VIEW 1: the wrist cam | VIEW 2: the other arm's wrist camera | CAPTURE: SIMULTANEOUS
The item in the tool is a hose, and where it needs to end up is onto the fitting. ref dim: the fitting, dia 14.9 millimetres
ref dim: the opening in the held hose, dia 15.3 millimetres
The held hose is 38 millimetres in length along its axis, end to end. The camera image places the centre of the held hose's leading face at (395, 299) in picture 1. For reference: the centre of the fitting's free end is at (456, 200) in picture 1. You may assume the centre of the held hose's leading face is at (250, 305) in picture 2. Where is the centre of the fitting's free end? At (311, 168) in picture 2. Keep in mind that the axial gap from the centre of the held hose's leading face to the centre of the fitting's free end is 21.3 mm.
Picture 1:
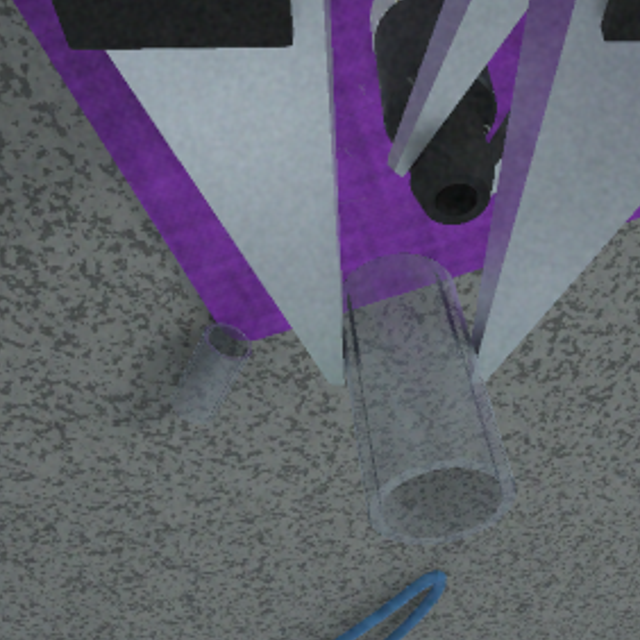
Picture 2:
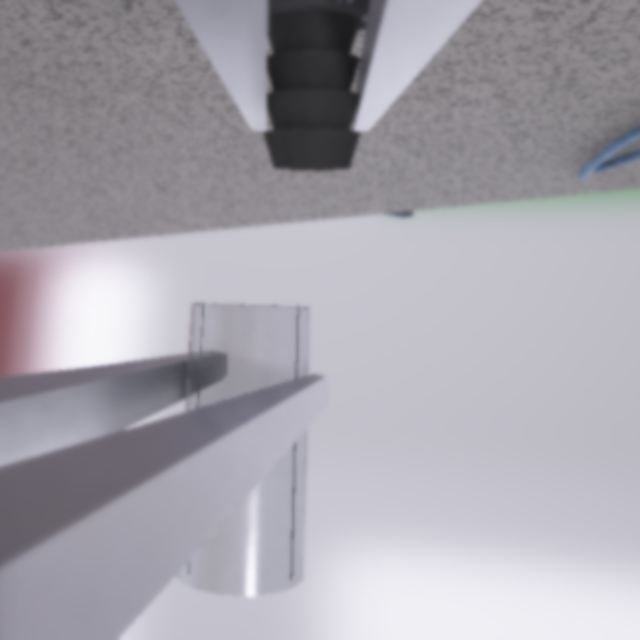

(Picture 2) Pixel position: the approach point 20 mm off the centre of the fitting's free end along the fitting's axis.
(311, 303)
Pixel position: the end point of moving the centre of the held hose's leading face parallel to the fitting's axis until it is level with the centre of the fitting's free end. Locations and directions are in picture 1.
(385, 205)
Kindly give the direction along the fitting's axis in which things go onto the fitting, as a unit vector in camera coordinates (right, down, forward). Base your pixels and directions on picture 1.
[-0.06, -0.80, 0.59]
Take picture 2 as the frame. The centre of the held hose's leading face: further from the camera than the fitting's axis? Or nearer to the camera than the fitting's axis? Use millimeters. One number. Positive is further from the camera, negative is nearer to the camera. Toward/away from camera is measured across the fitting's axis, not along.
8
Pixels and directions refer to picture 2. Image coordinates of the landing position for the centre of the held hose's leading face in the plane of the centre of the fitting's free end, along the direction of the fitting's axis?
(252, 170)
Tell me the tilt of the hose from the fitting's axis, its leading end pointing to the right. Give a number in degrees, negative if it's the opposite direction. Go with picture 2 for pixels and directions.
1
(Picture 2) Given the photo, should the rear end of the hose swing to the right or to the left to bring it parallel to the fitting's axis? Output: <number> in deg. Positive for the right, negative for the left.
1
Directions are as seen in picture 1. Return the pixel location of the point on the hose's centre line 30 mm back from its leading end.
(430, 453)
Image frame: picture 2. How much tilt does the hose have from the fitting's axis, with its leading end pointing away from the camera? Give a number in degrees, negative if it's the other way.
8
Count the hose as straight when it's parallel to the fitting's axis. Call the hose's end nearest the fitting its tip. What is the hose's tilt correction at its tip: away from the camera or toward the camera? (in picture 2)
The tip needs 8° toward the camera.
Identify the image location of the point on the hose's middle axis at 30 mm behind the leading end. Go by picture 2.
(242, 512)
